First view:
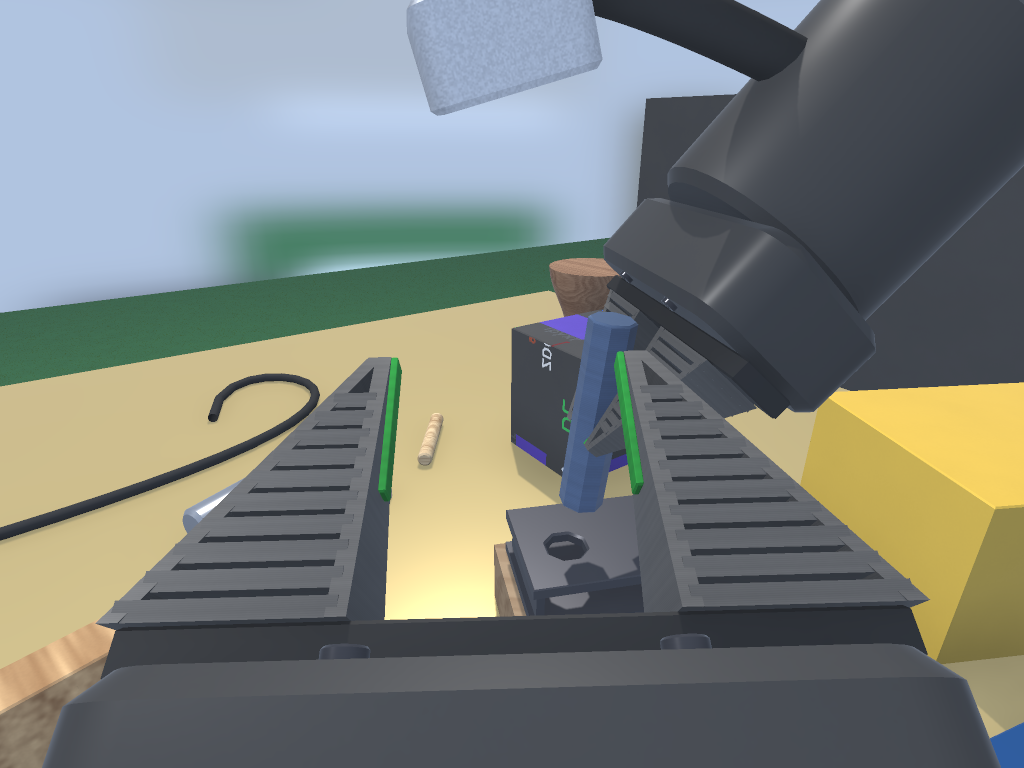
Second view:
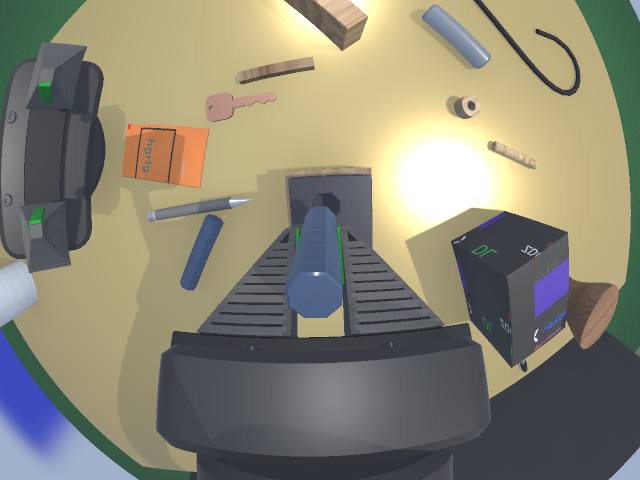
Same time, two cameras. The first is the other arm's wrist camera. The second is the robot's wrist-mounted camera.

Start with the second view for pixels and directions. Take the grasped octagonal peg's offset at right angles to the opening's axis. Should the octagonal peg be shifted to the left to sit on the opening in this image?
No

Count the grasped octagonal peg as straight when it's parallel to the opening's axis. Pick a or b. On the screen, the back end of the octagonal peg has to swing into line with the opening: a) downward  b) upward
b

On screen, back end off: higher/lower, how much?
Lower, 5°

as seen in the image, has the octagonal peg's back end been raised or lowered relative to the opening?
it's been lowered.

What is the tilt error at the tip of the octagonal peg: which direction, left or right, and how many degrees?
Right, 2°

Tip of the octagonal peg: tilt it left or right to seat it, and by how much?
Left by 2°

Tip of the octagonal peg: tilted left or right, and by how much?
Right by 2°

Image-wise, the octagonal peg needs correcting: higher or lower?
Higher
